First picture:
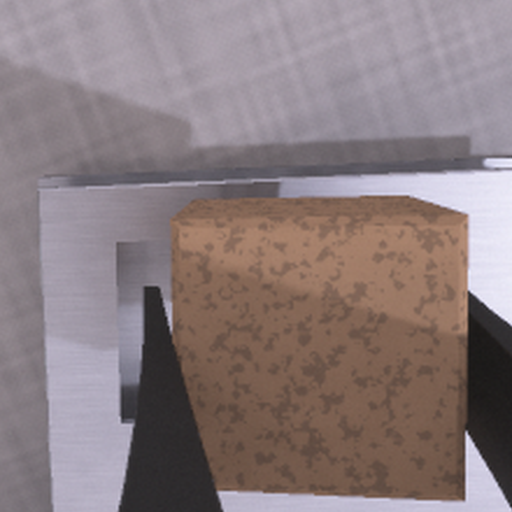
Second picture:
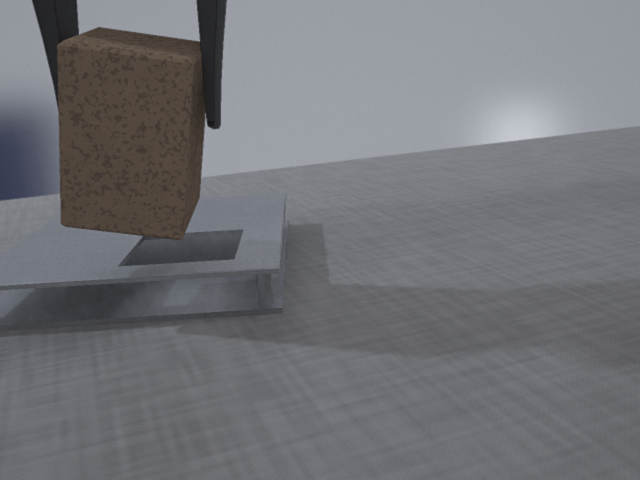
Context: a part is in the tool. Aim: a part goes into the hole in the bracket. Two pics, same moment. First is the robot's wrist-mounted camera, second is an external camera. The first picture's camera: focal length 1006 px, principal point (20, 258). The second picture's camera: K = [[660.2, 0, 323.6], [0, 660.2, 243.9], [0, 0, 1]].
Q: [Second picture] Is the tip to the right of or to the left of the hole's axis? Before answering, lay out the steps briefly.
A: Tip at (135, 213), hole at (185, 246)
Gap along the axis ≈ 15.3 mm
Pushed straight in, it lands at (142, 257)
Its miss has a component of 44.6 px to the left
Scale that way ≈ 3.01 px/mm
Offset = 44.6 / 3.01 = 14.8 mm
Answer: left
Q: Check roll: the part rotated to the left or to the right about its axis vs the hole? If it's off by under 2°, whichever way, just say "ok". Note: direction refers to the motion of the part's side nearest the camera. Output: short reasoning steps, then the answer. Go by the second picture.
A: Across its tip, its midline runs from (83, 206) to (188, 219)
Matched to the hole, that would run from (83, 206) to (188, 219)
So it's rolled about 0°
Answer: ok
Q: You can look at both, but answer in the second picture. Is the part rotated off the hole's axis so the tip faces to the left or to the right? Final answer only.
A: left
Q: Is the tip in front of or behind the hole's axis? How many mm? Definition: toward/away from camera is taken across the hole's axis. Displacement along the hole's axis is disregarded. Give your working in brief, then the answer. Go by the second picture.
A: The second picture: tip at (135, 213), hole at (185, 246)
The first picture: tip at (298, 297), hole at (213, 331)
Let g be the gap along the axis, d the offset away from the second picture's camera, and s the offset to the right in the second picture
s ≈ -14.8 mm
In the second picture it looks 12.6 mm out along the axis: 0.96 g + 0.27 d + 0.01 s = 12.6
In the first picture it looks 1.0 mm out along the axis: 0.34 g + 0.92 d - 0.19 s = 1.0
Solving: g = 15.4 mm, d = -7.7 mm
Answer: in front, 7.7 mm
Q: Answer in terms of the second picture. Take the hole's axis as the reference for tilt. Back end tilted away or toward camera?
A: toward
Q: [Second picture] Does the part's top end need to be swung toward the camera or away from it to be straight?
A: The top end needs to be swung away from the camera.
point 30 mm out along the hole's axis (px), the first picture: (241, 386)
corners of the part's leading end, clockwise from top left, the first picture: (201, 205), (398, 201), (397, 392), (203, 388)
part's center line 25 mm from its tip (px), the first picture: (304, 321)
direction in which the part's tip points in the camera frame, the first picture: [0.23, -0.11, 0.97]
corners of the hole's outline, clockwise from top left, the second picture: (143, 235), (243, 229), (234, 259), (117, 266)
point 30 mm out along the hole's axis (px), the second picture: (175, 161)
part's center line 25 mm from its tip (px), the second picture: (138, 139)
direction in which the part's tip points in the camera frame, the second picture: [-0.14, 0.90, 0.40]
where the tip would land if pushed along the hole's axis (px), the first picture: (279, 276)
